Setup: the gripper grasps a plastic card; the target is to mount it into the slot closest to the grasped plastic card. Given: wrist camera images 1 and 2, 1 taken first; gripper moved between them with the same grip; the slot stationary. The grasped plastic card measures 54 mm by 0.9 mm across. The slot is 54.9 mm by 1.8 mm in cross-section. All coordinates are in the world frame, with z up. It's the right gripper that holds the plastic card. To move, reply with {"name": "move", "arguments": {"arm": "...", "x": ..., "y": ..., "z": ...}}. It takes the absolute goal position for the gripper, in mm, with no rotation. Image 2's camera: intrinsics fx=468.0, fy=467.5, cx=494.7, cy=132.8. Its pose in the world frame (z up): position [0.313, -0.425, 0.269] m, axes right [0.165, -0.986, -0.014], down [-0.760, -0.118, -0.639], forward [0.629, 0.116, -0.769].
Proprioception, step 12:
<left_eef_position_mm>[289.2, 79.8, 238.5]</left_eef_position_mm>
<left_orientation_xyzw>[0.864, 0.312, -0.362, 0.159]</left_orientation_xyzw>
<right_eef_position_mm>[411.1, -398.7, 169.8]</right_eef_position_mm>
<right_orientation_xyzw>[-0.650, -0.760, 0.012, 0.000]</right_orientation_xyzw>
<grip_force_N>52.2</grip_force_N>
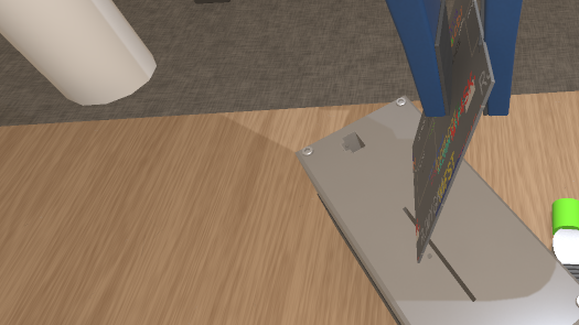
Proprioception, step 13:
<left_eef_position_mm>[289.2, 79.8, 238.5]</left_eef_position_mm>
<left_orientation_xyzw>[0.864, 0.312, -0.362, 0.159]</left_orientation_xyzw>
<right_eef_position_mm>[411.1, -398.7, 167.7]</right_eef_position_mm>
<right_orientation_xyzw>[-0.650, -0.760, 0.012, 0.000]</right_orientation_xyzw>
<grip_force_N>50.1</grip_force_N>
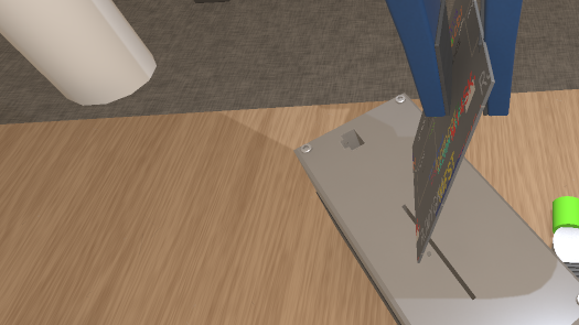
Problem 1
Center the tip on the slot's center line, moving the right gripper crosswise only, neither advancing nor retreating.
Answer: {"name": "move", "arguments": {"arm": "right", "x": 405.4, "y": -405.2, "z": 167.7}}
